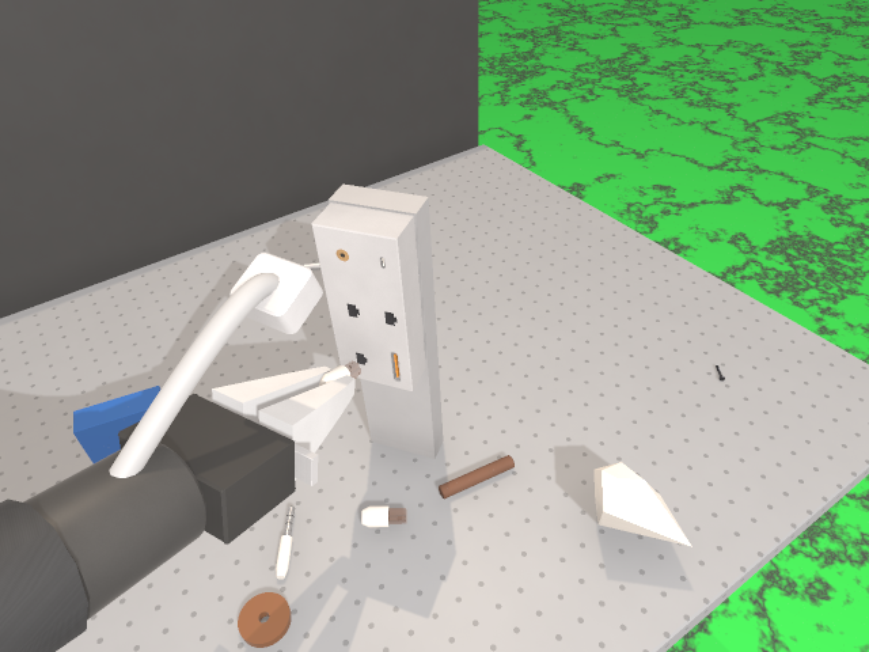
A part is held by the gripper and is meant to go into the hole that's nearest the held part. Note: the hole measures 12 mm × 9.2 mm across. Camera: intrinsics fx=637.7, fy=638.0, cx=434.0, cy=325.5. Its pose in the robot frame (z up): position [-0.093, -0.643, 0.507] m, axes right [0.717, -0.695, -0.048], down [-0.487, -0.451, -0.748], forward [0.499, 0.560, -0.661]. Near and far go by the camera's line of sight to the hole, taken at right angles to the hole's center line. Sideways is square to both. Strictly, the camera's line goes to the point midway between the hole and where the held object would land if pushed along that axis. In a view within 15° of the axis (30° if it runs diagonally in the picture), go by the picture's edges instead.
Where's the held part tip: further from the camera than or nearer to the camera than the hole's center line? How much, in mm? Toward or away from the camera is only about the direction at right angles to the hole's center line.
further, 0.5 mm
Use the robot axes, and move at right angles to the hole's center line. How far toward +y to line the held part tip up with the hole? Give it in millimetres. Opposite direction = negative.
0.5
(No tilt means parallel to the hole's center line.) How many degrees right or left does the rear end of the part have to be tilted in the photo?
17° right.
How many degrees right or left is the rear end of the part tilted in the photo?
17° left.
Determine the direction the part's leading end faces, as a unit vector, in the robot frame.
[0.92, 0.25, -0.31]
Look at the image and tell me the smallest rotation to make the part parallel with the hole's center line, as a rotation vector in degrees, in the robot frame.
[8, -16, 10]
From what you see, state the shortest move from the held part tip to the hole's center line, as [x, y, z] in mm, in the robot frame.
[-0.2, 0.5, 0.9]
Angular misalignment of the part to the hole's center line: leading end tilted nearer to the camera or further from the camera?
further
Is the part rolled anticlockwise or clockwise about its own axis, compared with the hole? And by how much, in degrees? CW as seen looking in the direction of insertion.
Can't tell exactly from this view: probably between 23° clockwise and 12° anticlockwise. I'd look again from closer, or from another side.
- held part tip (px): (355,368)
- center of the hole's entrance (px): (360,358)
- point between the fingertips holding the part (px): (340,379)
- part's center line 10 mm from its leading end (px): (347,373)
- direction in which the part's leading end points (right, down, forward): [0.50, -0.33, 0.80]
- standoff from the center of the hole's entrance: 10.1 mm
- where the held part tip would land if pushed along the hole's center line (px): (361,359)
